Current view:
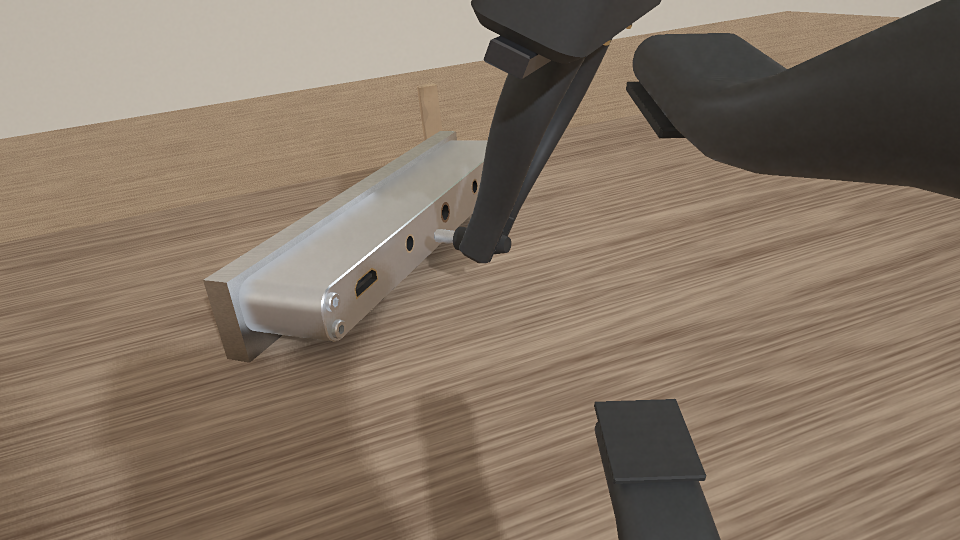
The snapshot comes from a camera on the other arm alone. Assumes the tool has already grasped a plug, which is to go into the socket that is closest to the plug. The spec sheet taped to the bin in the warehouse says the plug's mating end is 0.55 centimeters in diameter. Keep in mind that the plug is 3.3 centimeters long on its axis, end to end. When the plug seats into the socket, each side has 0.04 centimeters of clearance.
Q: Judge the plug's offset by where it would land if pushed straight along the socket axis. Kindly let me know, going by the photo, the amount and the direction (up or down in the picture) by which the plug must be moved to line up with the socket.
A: Down, 4.1 mm
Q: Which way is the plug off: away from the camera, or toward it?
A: away
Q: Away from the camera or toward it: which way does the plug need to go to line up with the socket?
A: toward
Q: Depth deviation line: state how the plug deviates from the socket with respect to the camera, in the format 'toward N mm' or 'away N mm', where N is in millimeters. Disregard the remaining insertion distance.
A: away 3.4 mm
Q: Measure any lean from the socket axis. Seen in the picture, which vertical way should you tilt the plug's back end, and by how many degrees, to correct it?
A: Up, 3.5°
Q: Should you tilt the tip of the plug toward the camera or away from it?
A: toward
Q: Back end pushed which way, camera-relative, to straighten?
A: Away from the camera.
